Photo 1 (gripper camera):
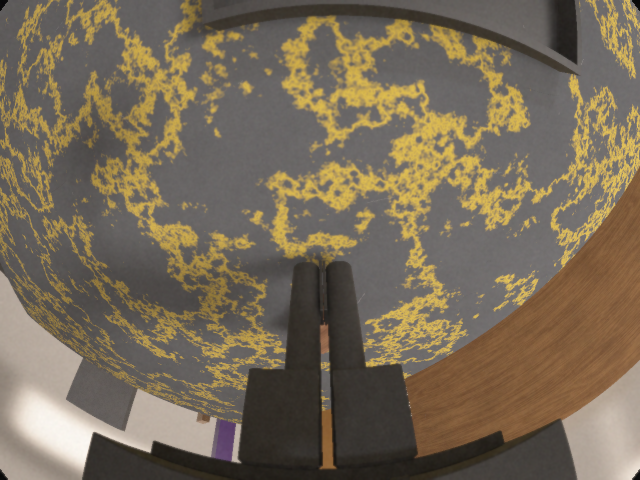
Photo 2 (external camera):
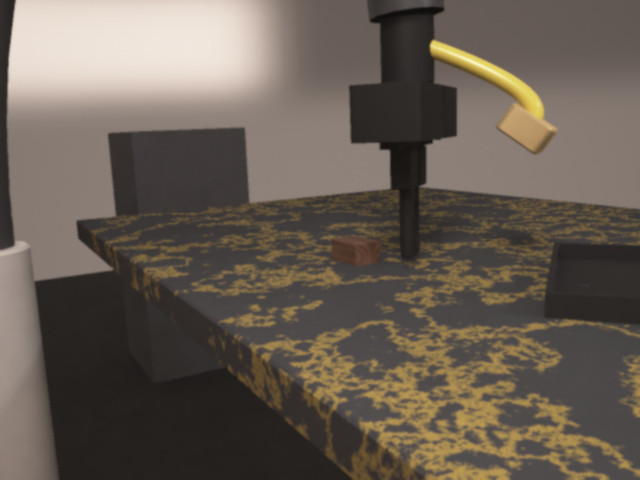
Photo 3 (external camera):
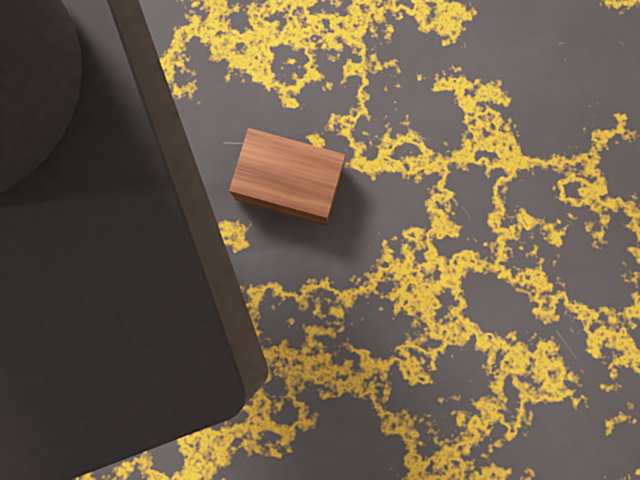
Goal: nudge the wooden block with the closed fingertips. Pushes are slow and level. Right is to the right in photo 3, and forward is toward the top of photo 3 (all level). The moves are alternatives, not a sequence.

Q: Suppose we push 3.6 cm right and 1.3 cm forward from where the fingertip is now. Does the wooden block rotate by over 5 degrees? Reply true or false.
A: false

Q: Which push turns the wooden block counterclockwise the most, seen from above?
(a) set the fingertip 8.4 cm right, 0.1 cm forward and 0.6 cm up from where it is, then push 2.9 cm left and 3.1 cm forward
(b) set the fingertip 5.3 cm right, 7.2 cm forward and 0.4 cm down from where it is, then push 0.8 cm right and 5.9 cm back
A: (a)
